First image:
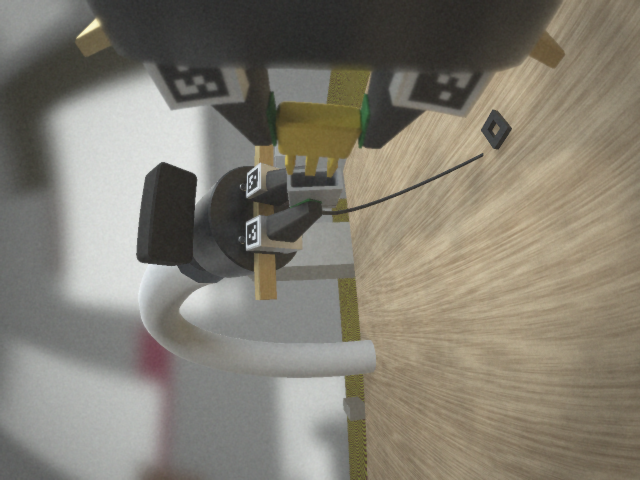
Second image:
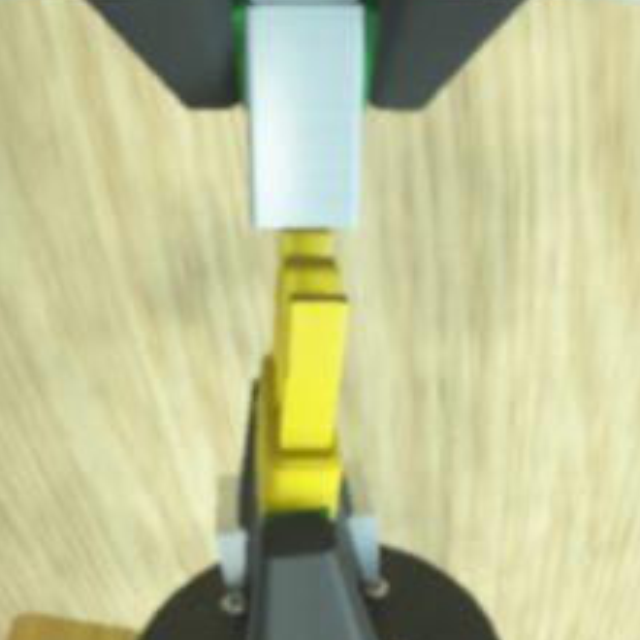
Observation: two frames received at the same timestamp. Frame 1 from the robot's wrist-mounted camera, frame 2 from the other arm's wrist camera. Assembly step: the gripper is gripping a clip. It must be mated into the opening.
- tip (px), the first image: (310, 169)
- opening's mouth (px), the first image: (314, 179)
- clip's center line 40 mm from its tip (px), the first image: (320, 114)
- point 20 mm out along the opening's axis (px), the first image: (317, 156)
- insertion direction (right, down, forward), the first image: [-0.05, 0.23, 0.97]
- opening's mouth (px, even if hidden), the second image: (305, 184)
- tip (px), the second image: (311, 261)
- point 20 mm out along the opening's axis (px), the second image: (306, 334)
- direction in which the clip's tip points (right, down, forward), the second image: [0.08, -0.81, -0.58]
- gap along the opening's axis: 8.7 mm
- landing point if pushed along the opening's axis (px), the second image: (311, 191)
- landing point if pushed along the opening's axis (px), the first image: (309, 177)

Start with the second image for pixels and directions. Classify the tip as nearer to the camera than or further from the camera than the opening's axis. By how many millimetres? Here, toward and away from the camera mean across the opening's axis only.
nearer, 2.3 mm

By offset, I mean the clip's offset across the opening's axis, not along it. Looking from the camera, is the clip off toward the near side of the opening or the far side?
Near side

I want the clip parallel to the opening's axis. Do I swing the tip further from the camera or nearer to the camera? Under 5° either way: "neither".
neither

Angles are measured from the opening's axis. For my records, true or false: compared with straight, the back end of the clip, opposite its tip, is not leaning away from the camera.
False

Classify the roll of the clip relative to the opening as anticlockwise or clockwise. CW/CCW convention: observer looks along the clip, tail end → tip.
clockwise

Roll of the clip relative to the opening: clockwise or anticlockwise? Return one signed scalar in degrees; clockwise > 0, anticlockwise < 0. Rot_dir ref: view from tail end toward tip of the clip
5

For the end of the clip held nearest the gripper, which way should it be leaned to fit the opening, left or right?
right
